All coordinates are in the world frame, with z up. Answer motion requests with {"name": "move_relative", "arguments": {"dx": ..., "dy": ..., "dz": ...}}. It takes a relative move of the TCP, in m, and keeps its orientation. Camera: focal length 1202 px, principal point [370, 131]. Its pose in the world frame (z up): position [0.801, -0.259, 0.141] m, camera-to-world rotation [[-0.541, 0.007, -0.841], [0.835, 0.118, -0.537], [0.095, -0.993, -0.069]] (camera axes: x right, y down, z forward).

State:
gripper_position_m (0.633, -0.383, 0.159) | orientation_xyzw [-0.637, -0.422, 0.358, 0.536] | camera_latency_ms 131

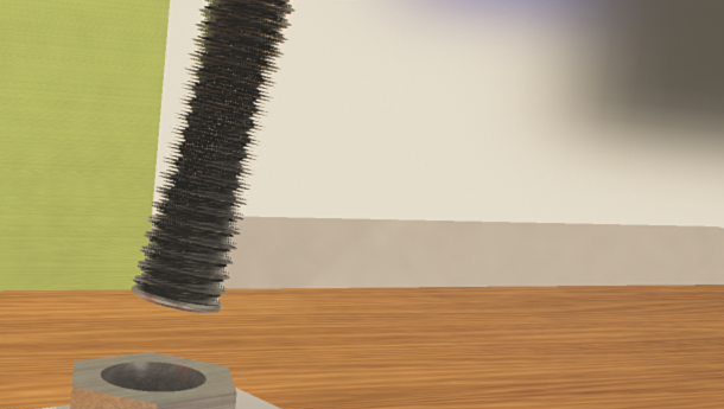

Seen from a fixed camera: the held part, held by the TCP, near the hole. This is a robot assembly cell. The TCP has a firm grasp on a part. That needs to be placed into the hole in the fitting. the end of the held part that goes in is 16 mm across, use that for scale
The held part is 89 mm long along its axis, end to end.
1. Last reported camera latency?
131 ms
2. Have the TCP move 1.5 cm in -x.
{"name": "move_relative", "arguments": {"dx": -0.015, "dy": 0.000, "dz": 0.000}}
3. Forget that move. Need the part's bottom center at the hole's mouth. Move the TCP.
{"name": "move_relative", "arguments": {"dx": 0.003, "dy": 0.000, "dz": -0.012}}
